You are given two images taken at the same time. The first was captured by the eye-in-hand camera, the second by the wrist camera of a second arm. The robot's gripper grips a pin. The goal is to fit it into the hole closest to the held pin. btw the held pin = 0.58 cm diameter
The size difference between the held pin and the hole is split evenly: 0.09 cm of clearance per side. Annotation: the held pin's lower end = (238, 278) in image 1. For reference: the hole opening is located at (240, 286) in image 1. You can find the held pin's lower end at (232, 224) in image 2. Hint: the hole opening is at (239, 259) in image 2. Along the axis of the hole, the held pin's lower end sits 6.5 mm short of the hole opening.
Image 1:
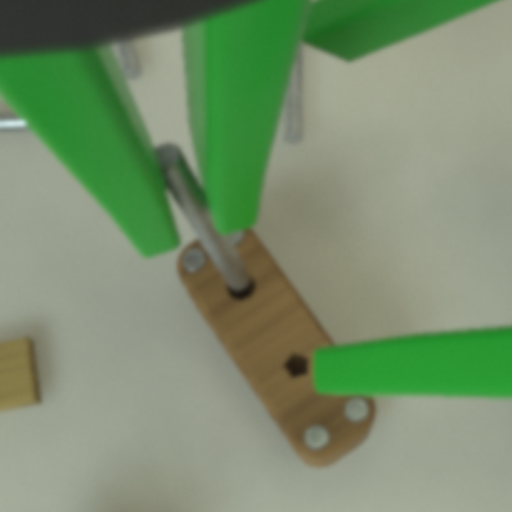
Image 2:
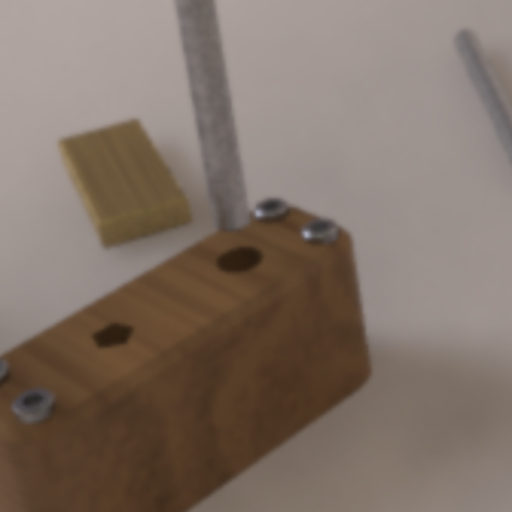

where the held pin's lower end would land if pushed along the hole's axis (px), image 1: (240, 286)
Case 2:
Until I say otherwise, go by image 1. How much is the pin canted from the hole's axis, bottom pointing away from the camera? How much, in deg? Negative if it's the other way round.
-2.7
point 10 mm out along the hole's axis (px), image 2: (229, 204)
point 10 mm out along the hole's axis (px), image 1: (236, 274)
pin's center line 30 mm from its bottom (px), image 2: (201, 40)
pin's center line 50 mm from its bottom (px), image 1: (191, 199)
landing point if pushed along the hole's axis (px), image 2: (239, 259)
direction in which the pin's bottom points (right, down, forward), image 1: [0.15, 0.25, 0.96]
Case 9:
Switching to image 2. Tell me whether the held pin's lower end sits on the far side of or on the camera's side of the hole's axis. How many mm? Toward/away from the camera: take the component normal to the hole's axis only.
0 mm
